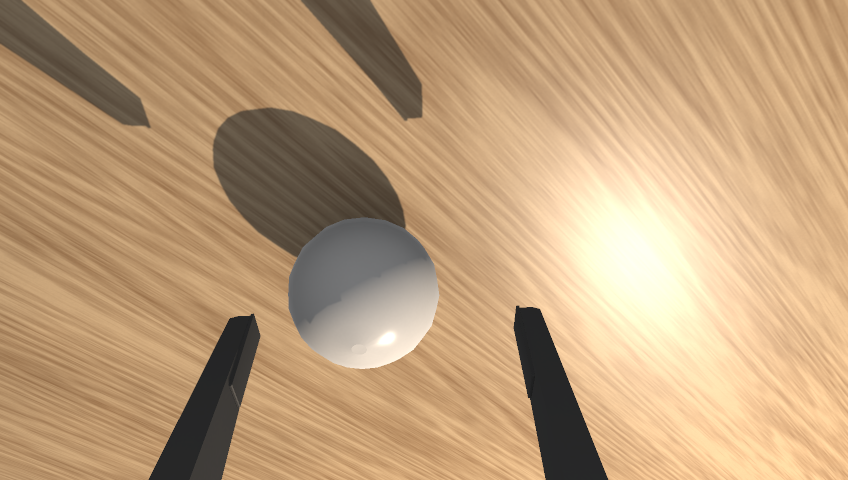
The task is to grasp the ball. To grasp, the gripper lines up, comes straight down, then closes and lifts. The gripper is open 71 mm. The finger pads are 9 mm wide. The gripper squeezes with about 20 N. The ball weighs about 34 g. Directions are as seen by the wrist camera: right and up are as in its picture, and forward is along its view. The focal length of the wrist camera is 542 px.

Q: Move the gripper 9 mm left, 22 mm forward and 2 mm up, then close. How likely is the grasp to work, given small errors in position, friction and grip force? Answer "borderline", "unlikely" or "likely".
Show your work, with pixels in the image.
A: Open fingertips: (251, 308) and (475, 301)
Their height above the table: 28 mm
Way in: clear.
The fingers overlap it by 19 mm from their tips.
Width at the pads: 46 mm
Once gripped, the pads press on it about 10° from head-on.
Weight: about 34 g
Center of mass: (364, 291), 2 mm horizontally from the middle of where it's gripped
The pads can hold that.
Answer: likely
